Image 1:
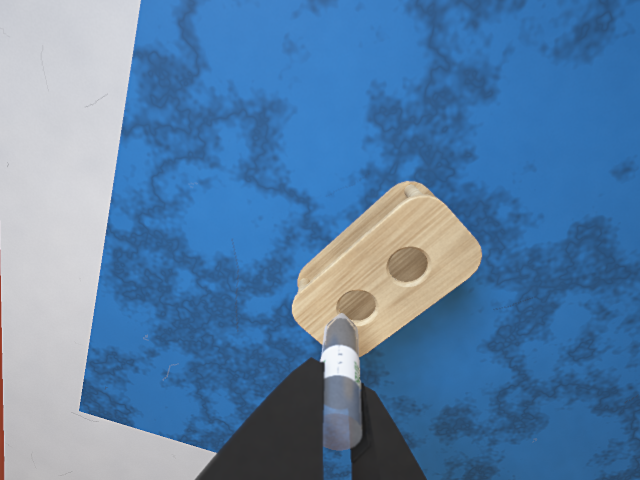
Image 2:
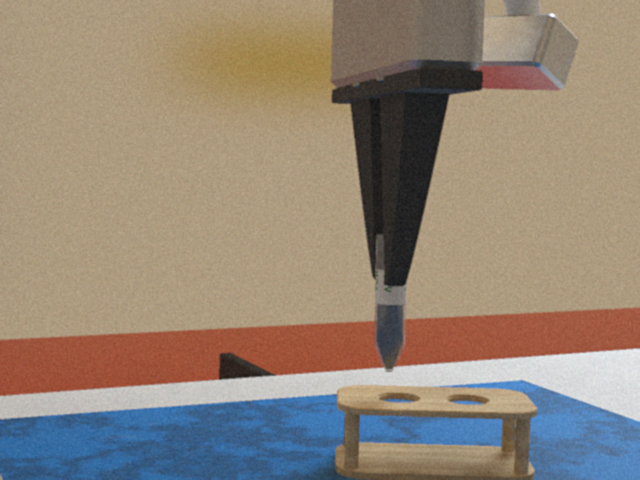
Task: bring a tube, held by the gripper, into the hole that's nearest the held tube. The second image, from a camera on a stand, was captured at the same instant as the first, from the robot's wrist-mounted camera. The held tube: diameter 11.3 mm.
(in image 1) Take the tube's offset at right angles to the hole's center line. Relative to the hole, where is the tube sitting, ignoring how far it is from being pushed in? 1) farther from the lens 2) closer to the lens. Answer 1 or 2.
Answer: 2

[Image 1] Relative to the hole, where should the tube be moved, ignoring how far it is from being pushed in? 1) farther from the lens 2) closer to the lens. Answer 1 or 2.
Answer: 1

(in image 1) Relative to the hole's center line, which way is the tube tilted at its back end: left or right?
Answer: Left

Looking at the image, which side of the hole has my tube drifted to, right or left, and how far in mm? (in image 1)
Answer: Left, 6.0 mm
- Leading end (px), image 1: (341, 316)
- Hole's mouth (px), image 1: (357, 308)
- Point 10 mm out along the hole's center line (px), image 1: (358, 323)
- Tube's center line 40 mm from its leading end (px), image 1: (338, 399)
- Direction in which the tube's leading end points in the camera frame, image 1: [0.09, -0.36, 0.93]
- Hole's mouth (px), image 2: (398, 397)
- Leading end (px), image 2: (389, 371)
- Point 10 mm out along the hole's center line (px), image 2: (399, 370)
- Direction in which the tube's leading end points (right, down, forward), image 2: [-0.02, 1.00, 0.03]
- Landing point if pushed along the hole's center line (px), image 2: (388, 393)
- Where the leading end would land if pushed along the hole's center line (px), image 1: (341, 304)

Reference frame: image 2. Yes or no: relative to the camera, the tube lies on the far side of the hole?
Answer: Yes
